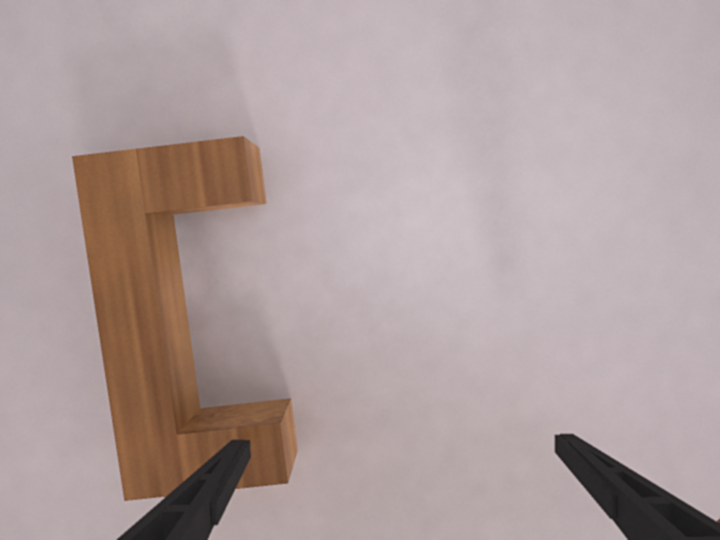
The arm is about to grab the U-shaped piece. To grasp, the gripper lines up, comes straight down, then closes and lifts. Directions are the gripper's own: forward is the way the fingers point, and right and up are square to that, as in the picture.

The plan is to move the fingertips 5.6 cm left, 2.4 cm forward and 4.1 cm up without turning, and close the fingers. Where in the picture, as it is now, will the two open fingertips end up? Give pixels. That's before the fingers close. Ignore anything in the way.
(94, 304) and (363, 299)

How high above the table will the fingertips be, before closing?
0.9 cm

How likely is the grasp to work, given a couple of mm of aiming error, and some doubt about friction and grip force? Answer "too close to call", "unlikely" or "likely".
likely

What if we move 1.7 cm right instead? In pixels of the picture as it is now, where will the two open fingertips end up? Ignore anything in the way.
(306, 447) and (610, 442)

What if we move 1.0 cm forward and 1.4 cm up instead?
(255, 393) and (543, 387)

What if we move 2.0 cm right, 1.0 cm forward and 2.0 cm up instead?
(317, 373) and (607, 368)
